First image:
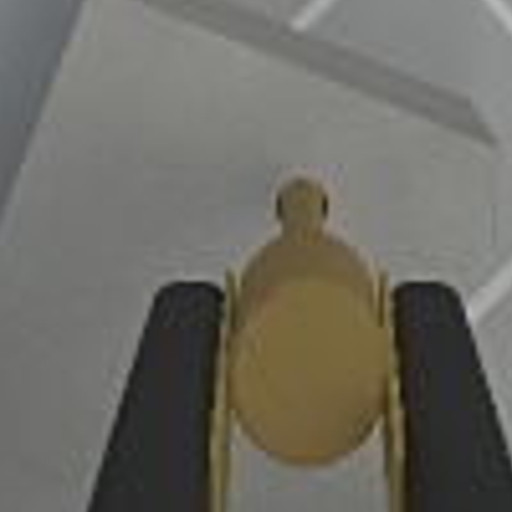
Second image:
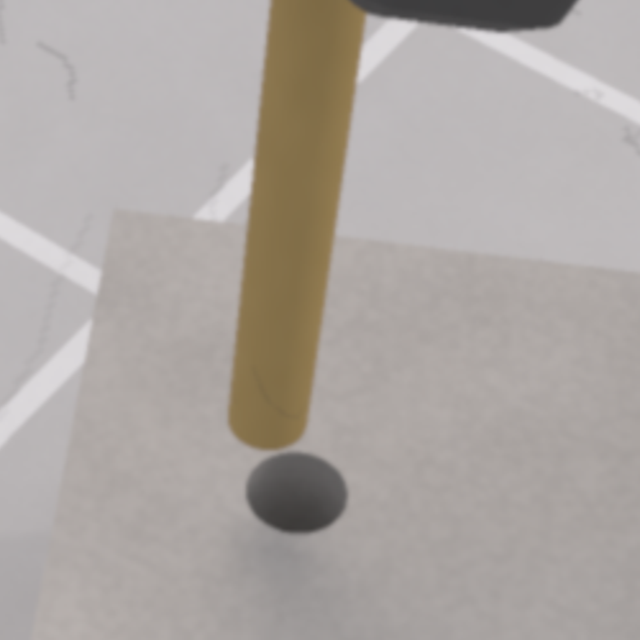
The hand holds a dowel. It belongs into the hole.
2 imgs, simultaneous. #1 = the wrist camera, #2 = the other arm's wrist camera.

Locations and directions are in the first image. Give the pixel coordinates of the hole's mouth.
(302, 207)

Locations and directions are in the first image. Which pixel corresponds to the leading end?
(302, 199)

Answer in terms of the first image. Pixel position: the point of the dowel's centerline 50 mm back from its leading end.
(307, 360)

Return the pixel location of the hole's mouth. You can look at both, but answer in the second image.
(296, 492)

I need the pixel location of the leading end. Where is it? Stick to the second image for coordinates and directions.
(267, 422)

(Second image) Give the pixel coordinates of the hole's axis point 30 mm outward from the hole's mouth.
(356, 115)

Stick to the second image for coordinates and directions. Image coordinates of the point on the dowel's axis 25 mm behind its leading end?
(308, 88)

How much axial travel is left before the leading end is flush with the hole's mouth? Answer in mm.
7.1 mm

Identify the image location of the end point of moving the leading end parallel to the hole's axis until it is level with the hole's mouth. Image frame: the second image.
(256, 499)

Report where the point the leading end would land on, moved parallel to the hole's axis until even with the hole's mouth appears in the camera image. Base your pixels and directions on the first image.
(302, 184)

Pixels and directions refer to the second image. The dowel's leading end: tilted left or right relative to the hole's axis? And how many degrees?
0°

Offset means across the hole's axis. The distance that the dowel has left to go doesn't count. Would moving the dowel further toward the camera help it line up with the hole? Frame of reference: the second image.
No

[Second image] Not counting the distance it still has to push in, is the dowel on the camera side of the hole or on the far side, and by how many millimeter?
On the camera side, 0.9 mm.

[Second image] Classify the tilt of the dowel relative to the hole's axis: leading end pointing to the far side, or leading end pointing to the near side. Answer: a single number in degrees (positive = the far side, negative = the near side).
0

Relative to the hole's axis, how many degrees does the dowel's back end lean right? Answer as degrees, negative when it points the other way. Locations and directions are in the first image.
0
